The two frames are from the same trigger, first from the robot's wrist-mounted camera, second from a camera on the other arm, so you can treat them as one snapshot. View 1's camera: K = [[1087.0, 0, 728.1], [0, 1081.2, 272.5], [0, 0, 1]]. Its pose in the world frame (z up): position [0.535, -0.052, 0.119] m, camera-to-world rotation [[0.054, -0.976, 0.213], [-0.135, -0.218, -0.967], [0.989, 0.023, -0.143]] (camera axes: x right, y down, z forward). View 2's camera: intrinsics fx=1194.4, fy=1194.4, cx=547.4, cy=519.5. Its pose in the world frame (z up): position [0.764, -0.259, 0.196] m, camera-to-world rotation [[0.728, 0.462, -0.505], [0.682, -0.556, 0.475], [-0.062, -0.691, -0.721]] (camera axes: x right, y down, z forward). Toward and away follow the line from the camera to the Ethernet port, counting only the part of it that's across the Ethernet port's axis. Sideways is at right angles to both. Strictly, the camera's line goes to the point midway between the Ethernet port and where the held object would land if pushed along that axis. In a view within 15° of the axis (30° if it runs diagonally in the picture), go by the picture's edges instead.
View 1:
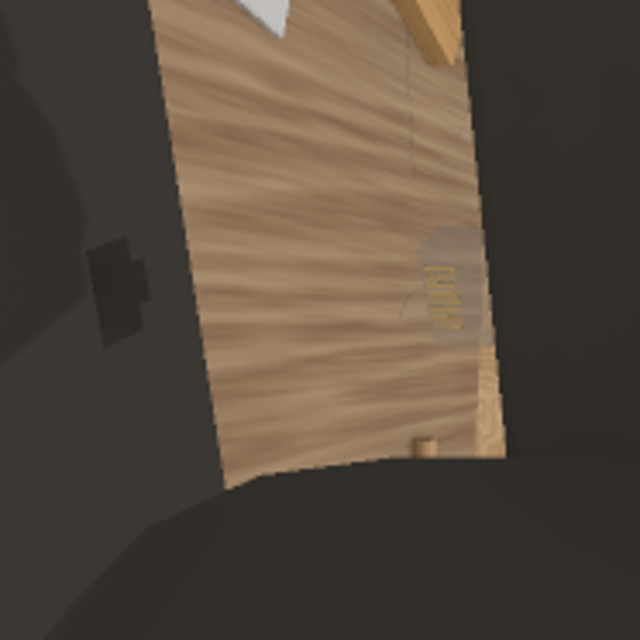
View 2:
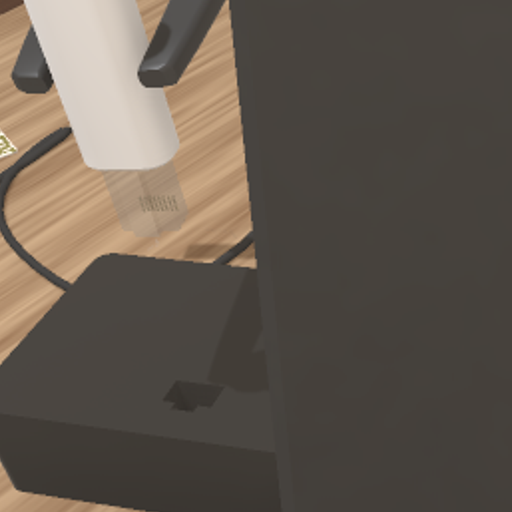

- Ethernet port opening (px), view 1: [115, 291]
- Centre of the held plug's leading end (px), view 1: [435, 283]
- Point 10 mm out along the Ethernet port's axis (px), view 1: [191, 293]
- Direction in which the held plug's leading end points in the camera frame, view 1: [-0.99, -0.02, 0.14]
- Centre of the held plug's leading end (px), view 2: [156, 222]
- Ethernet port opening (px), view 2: [193, 393]
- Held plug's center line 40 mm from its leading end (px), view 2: [89, 26]
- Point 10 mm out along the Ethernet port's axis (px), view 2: [181, 358]
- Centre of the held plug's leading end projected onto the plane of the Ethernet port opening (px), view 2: [212, 385]
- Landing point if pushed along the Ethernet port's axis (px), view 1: [92, 275]

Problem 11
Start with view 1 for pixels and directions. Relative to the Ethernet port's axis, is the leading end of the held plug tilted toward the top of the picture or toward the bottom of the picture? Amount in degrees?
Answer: 0 deg

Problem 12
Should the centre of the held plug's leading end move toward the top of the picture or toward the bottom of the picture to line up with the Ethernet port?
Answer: Down

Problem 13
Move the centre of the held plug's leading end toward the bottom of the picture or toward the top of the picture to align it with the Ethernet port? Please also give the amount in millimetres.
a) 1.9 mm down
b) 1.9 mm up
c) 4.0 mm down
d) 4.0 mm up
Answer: a

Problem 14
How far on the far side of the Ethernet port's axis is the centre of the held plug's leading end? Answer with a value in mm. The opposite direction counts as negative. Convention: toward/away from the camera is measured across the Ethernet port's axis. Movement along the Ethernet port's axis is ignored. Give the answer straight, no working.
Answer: -4.1

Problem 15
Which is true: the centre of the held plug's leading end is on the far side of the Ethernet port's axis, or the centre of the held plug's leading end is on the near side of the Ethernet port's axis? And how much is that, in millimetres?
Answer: Near side, 4.1 mm

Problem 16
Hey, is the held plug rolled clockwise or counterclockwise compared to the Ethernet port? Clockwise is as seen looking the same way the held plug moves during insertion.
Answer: Counterclockwise

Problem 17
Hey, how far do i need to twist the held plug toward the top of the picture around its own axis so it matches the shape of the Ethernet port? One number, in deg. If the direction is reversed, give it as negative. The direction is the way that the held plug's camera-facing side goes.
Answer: 9
